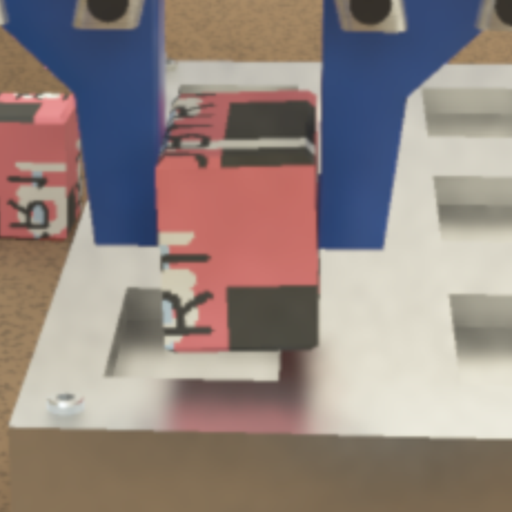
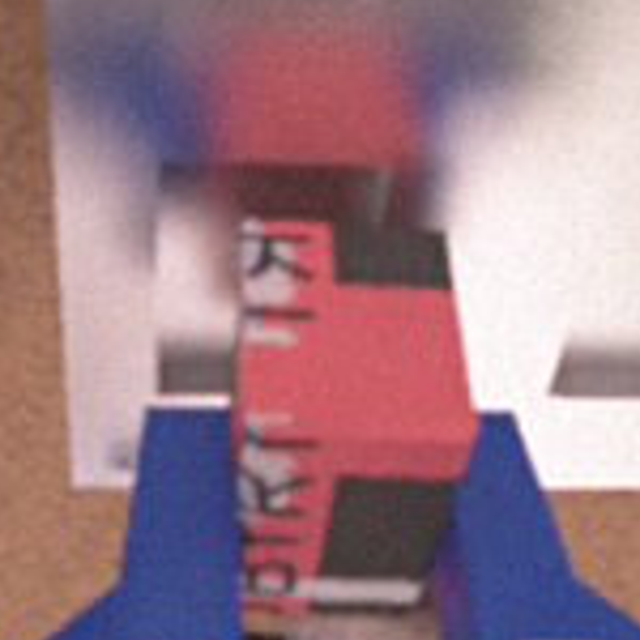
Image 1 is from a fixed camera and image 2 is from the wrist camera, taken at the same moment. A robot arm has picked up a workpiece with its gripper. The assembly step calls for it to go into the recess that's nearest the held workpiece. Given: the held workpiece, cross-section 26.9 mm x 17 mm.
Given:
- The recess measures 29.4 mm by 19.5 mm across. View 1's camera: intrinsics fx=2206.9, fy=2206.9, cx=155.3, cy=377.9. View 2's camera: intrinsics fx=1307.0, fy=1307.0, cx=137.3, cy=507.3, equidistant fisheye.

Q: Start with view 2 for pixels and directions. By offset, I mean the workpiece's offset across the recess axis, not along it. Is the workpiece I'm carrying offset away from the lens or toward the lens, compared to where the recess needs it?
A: It's offset away from the lens.
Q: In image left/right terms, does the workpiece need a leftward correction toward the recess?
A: Yes
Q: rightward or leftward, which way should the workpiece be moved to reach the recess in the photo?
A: leftward
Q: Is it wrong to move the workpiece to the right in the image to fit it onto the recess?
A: Yes
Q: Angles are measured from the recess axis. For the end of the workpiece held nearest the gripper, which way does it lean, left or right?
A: left
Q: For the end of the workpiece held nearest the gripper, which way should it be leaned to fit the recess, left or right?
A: right
